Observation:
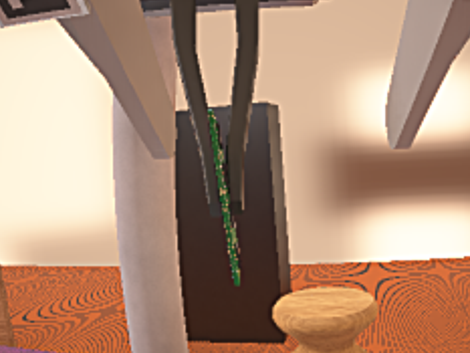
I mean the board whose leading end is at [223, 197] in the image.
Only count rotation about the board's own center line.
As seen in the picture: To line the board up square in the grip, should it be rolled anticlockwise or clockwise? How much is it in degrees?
4° clockwise

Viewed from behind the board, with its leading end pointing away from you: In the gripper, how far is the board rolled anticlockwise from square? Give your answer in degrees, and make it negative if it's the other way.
-4

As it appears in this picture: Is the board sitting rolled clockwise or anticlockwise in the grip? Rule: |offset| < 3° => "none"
anticlockwise
